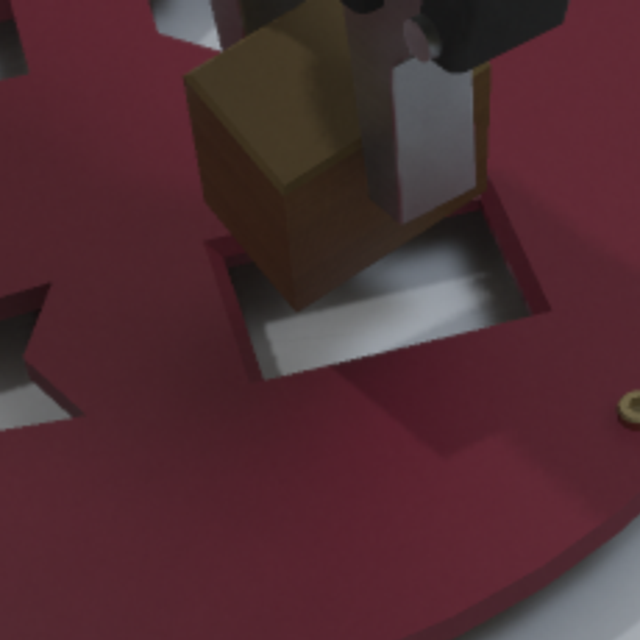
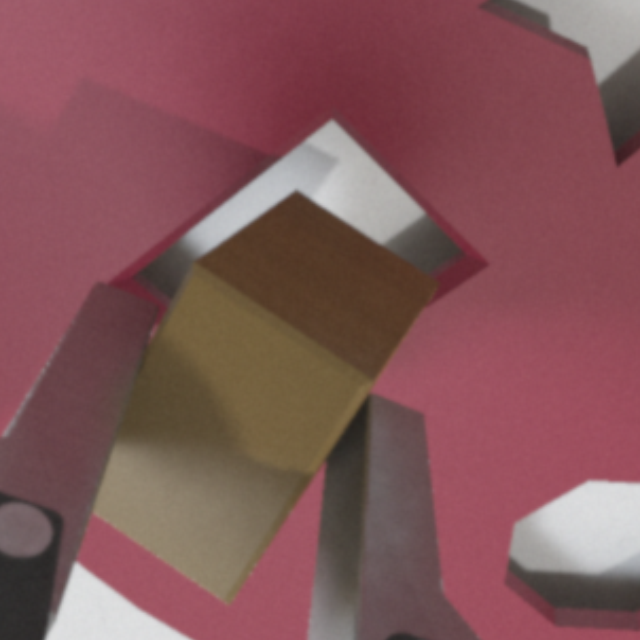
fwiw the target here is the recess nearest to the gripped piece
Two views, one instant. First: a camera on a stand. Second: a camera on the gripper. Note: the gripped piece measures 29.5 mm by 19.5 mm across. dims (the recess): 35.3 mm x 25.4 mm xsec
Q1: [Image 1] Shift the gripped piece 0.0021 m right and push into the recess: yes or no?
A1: No. Tilt the gripped piece's back end 2.6° left and 21.4° to the far side, pivoting on its leading end. Turn it 21.1° clockwise, as seen from its back end. Then make that move, and push it straight in.
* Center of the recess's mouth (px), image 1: (374, 275)
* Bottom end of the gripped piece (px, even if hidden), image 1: (346, 199)
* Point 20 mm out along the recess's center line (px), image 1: (356, 149)
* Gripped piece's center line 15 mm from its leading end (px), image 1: (342, 133)
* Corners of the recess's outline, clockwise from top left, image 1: (220, 246), (478, 187), (532, 305), (262, 369)
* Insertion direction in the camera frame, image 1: [0.03, 0.65, 0.76]
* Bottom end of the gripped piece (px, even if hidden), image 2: (310, 332)
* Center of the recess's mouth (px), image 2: (296, 274)
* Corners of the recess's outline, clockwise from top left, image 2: (127, 285), (331, 127), (468, 263), (267, 399)
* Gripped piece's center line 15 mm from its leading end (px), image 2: (263, 384)
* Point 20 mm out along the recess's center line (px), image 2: (279, 379)
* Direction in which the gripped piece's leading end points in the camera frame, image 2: [0.23, -0.26, 0.94]
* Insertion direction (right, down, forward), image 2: [0.00, -0.53, 0.85]
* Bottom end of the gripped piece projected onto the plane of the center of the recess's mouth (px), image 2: (317, 276)
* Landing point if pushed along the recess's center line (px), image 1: (357, 269)
